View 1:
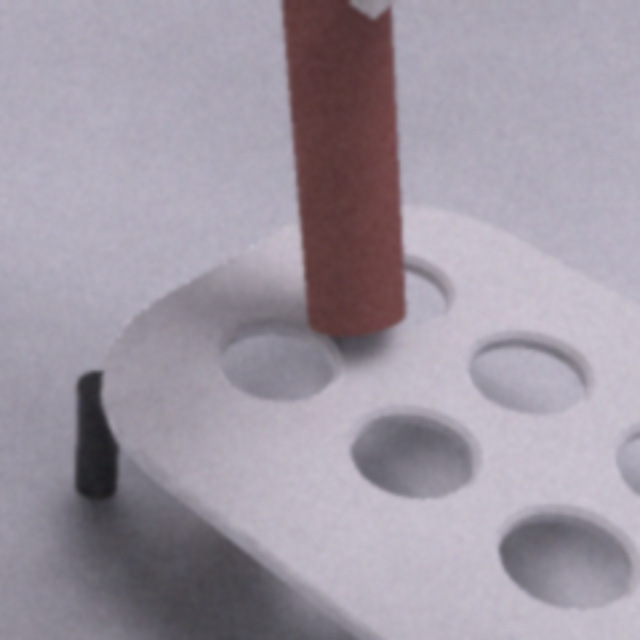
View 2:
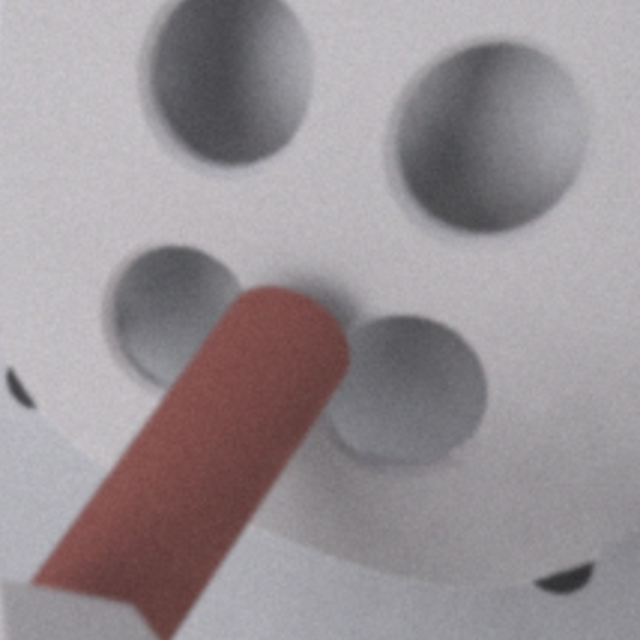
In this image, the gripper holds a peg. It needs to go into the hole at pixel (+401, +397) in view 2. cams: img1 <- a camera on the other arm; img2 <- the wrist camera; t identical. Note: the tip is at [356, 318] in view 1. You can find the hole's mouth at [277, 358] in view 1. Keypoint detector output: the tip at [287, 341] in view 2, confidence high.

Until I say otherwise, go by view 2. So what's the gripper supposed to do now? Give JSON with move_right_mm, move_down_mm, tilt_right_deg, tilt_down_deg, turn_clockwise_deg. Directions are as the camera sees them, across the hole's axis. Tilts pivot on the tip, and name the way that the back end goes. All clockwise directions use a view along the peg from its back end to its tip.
{"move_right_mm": 9.0, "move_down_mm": 3.5, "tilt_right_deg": 7, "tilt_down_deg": -21, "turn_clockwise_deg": 0}
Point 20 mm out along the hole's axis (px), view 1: [303, 196]
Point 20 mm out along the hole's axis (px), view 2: [326, 519]
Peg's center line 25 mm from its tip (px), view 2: [124, 577]
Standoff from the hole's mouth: 2.1 mm
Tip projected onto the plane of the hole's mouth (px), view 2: [295, 331]
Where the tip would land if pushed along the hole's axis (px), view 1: [353, 334]
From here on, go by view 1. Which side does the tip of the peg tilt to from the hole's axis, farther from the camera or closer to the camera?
Closer
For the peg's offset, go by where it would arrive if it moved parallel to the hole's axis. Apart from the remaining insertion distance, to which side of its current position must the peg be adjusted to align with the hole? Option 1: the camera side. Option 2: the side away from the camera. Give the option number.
1
